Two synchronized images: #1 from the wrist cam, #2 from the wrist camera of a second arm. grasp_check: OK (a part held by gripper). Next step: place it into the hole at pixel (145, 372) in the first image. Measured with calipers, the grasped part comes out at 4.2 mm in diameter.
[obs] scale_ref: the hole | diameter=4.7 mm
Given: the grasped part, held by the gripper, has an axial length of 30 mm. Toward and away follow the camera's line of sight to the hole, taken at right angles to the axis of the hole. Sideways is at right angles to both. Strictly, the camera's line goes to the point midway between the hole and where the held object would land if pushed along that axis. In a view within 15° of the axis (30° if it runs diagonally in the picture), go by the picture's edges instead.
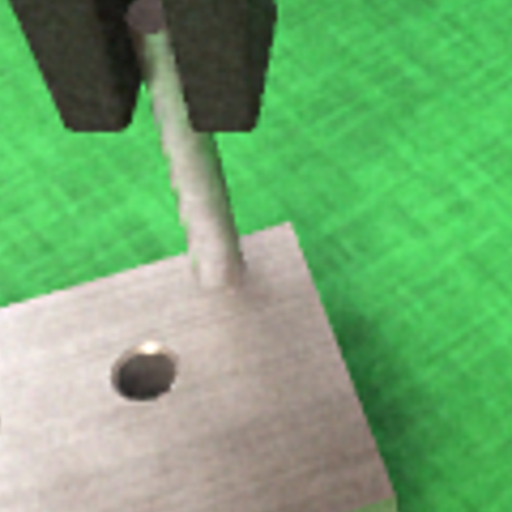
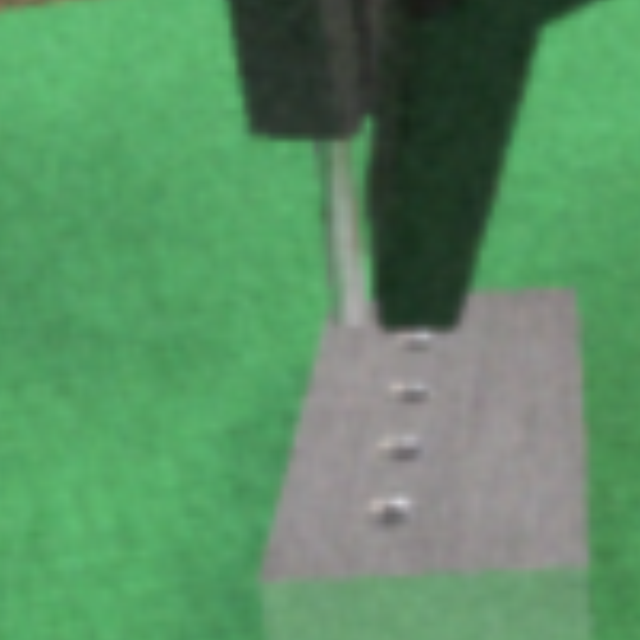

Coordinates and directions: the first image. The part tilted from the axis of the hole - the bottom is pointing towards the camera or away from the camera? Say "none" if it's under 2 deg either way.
none
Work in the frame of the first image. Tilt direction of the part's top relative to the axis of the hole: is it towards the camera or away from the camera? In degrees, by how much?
Towards, 1 deg
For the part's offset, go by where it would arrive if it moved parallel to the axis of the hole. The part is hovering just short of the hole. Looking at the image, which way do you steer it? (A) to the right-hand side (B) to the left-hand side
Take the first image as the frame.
B
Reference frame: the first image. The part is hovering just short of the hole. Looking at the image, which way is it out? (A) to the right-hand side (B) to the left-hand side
A
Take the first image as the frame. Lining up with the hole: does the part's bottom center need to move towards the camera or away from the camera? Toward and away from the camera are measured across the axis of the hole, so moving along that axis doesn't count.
Towards
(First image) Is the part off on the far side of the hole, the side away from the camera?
Yes
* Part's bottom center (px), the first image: (220, 268)
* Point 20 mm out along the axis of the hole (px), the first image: (95, 212)
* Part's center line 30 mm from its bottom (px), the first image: (156, 14)
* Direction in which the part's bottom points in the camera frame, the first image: [-0.02, 0.67, 0.75]
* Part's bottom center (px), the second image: (349, 319)
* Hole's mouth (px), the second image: (414, 343)
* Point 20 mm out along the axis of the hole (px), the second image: (397, 171)
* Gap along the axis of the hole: 0 mm
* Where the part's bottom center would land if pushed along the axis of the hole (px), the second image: (349, 321)
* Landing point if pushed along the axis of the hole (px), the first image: (220, 269)
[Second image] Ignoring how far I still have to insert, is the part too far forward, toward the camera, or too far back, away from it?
It's too far back.
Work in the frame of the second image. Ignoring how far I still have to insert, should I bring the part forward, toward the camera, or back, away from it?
I should bring it forward.
